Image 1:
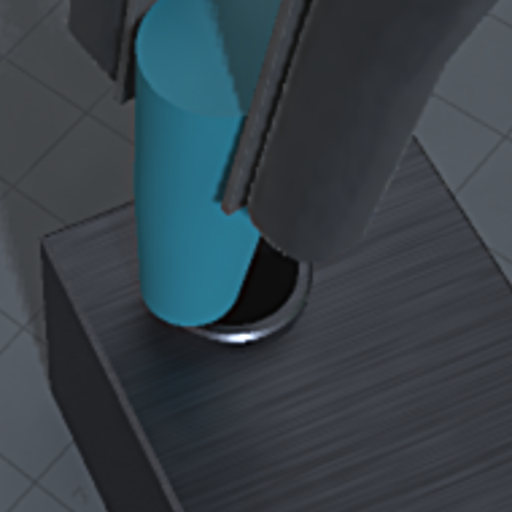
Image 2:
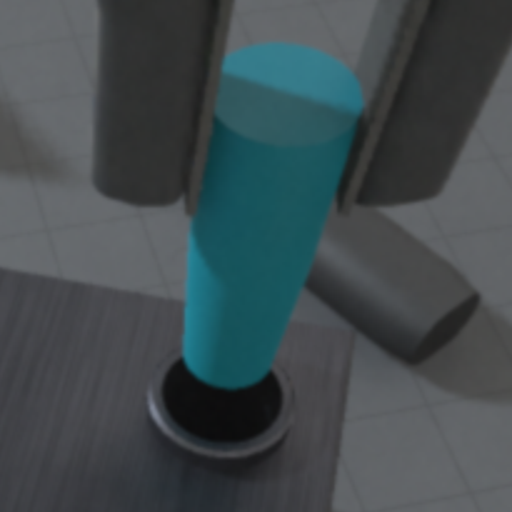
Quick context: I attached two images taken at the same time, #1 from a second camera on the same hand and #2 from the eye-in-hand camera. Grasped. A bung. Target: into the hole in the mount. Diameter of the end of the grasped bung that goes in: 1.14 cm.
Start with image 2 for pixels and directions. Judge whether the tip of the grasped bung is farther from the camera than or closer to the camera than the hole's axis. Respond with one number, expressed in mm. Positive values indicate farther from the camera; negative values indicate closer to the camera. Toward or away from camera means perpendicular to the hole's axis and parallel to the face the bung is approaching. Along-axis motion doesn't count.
4.6
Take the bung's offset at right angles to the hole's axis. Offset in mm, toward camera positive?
-4.6 mm
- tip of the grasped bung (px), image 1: (189,282)
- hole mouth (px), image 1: (232,268)
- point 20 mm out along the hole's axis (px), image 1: (261,126)
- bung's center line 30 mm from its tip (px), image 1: (224,48)
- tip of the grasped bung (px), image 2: (228,352)
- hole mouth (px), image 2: (222,393)
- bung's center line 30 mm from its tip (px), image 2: (283,97)
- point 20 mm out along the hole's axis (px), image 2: (255,246)
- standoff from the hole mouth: 1.0 mm
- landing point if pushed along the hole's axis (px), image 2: (226,358)
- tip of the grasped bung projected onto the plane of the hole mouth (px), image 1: (188,288)
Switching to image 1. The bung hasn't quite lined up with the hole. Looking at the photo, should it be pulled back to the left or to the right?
It should be pulled back to the right.
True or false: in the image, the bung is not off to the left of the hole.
False
